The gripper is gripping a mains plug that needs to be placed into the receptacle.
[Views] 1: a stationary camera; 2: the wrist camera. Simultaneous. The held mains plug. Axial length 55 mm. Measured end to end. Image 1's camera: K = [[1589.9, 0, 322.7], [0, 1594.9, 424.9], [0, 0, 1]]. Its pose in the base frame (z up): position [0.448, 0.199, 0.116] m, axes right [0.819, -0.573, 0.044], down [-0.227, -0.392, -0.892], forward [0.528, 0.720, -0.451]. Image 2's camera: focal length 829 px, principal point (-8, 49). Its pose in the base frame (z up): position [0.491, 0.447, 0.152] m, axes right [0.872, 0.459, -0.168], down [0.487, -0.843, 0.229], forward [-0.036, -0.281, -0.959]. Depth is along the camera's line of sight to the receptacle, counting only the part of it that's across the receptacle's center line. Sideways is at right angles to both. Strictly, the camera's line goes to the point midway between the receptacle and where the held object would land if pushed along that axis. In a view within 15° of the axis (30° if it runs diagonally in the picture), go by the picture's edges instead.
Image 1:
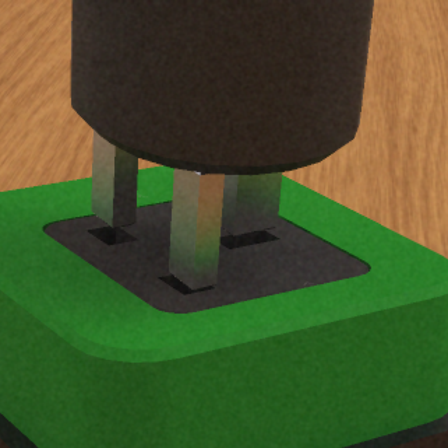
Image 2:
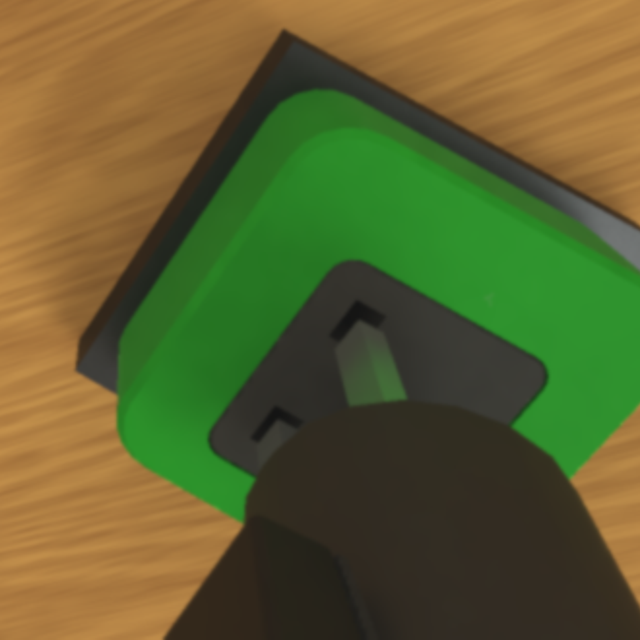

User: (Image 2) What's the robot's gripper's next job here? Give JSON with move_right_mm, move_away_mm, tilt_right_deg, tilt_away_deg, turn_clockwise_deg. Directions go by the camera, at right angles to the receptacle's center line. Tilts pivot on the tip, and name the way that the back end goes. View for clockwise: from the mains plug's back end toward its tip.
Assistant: {"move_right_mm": 0.1, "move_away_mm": -0.4, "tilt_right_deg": 5, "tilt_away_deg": -3, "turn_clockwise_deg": 2}
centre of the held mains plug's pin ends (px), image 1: (206, 237)
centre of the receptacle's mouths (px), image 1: (203, 247)
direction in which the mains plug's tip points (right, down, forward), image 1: [-0.10, 0.85, 0.52]
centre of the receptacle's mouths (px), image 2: (370, 410)
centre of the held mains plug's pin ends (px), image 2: (373, 419)
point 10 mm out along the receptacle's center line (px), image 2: (389, 455)
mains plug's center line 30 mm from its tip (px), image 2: (426, 600)
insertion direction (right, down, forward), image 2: [0.17, -0.23, 0.96]
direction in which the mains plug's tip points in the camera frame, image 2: [0.21, -0.31, 0.93]
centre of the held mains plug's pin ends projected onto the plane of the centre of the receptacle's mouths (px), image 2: (370, 412)
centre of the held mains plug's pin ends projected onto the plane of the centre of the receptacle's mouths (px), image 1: (206, 247)
